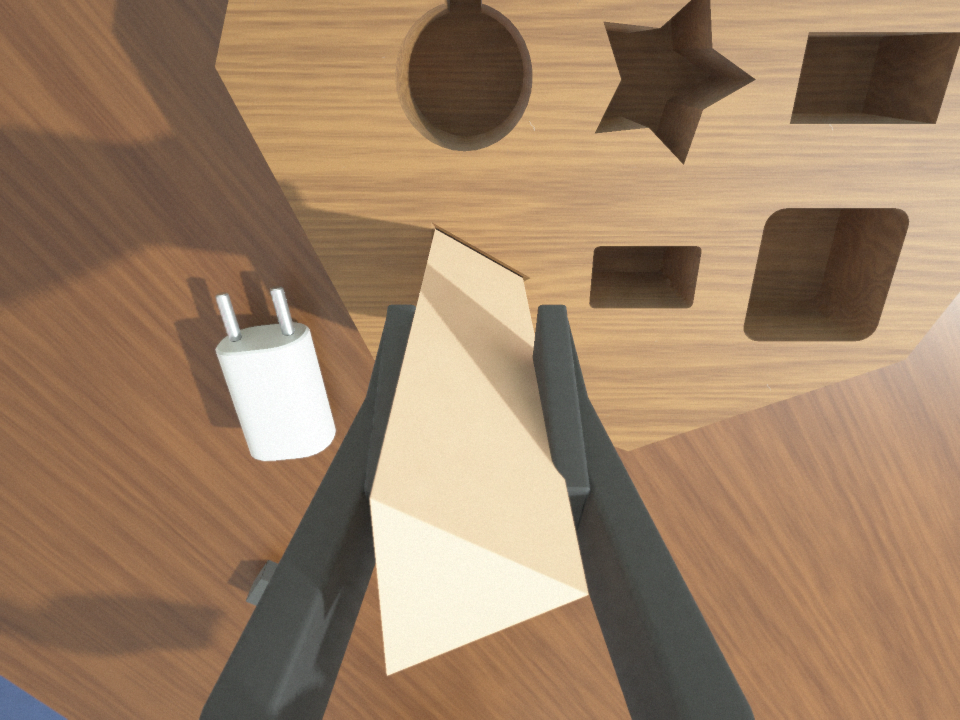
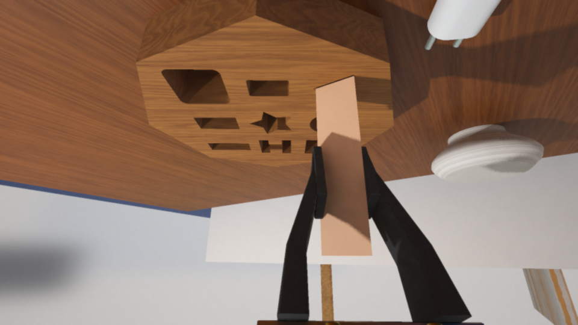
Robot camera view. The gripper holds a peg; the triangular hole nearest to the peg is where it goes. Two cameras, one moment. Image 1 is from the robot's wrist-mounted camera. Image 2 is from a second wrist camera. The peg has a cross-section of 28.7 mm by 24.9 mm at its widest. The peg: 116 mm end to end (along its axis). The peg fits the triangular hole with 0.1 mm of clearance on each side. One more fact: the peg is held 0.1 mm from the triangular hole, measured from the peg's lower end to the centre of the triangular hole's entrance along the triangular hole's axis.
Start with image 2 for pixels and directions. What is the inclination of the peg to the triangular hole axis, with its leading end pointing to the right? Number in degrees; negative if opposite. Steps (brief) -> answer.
Leading end at (338, 89)
50 mm back along its center line: (342, 151)
If it were straight, that would be at (342, 151)
The difference has a component of 0.0 px to the left
At about 1.53 px/mm, that's 0.0 / 1.53 = 0.0 mm
Its tail end leans asin(0.0 / 50) = 0° that way
=> 0
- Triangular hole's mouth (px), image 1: (465, 278)
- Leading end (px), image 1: (465, 278)
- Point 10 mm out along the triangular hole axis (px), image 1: (464, 289)
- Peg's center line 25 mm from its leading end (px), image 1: (463, 310)
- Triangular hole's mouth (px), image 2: (338, 88)
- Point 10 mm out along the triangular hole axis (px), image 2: (339, 100)
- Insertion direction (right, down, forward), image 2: [0.01, -0.93, 0.36]
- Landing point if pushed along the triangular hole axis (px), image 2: (338, 88)
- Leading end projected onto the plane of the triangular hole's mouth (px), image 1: (465, 278)

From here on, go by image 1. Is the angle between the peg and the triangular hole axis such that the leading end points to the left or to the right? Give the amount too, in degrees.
0 degrees

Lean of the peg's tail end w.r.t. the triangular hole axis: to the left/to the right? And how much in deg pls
0 degrees
